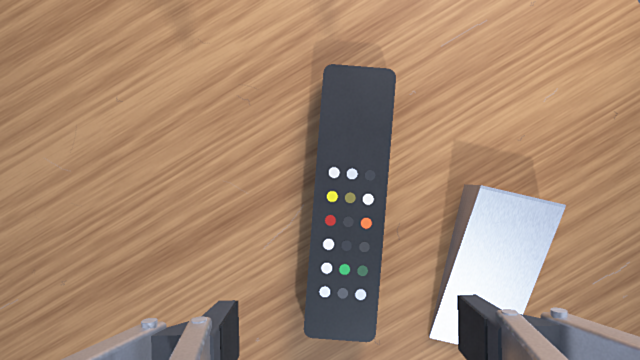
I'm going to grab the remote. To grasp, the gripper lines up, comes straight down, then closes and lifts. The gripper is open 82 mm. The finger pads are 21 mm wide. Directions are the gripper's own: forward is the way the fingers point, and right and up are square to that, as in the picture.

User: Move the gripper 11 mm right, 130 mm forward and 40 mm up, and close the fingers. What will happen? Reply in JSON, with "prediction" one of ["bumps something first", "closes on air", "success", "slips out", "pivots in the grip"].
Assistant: {"prediction": "success"}

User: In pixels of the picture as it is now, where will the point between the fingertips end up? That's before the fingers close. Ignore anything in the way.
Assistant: [348, 197]
